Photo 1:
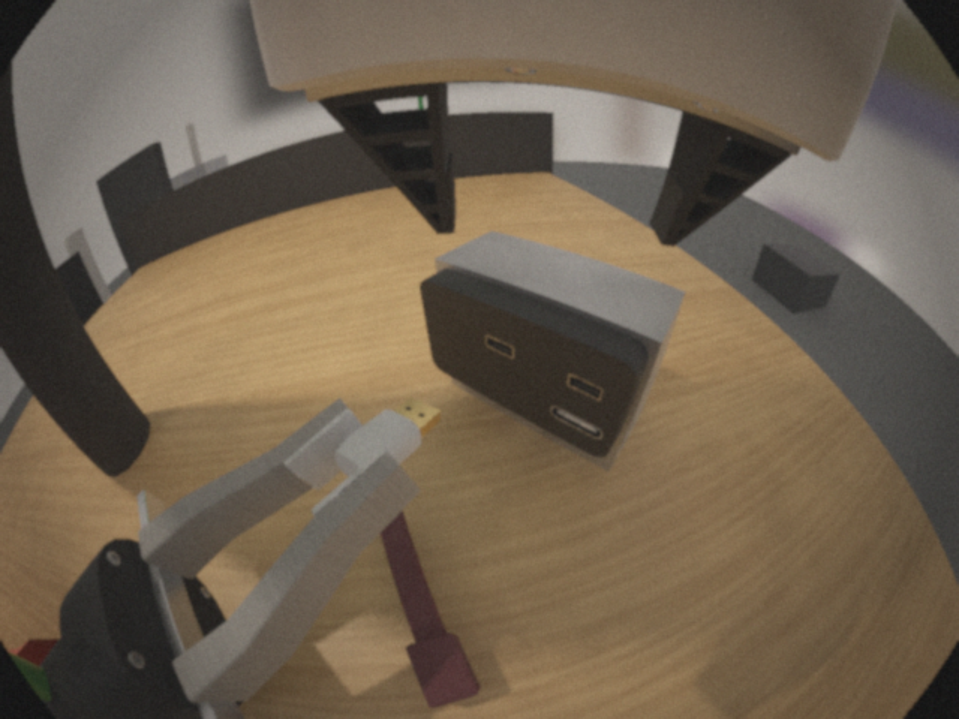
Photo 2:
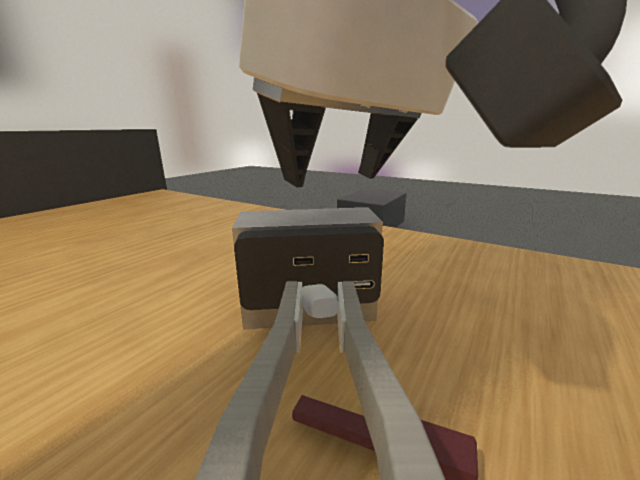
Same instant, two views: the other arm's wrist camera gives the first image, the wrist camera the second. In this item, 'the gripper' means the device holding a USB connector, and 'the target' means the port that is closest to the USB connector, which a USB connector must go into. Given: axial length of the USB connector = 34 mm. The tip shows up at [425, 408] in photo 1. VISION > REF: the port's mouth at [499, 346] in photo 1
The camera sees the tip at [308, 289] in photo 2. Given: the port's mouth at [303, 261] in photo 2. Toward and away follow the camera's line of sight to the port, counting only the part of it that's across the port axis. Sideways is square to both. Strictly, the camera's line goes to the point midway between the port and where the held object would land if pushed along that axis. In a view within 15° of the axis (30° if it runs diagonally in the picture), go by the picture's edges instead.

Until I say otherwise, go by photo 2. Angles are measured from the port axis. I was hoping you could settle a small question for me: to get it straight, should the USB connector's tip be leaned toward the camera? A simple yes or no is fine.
Yes
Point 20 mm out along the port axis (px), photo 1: [466, 375]

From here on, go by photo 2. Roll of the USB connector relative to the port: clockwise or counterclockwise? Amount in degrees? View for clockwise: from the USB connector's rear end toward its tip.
0.0°
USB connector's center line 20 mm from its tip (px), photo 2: [317, 299]
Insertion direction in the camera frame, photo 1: [0.63, -0.54, 0.56]
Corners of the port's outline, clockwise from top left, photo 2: [293, 258], [312, 257], [312, 264], [294, 265]
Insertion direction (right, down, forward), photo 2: [-0.10, -0.34, 0.93]
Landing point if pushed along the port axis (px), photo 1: [501, 344]
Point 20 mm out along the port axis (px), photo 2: [305, 274]
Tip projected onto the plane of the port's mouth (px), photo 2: [304, 259]

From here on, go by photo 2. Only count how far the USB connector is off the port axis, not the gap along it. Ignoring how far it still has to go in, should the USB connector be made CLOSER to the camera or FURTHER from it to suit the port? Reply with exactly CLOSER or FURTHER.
FURTHER

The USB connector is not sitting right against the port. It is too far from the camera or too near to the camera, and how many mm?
Too near to the camera, by 1.3 mm.
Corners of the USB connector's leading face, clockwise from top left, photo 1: [411, 396], [441, 410], [440, 421], [411, 407]
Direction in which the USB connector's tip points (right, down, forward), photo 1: [0.49, -0.38, 0.78]

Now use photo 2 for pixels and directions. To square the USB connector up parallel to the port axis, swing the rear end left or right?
Left

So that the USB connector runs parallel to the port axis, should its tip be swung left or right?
Right

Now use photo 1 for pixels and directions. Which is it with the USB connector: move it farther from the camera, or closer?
Move it farther from the camera, 1.5 mm.

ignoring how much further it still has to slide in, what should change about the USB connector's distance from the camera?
make it farther
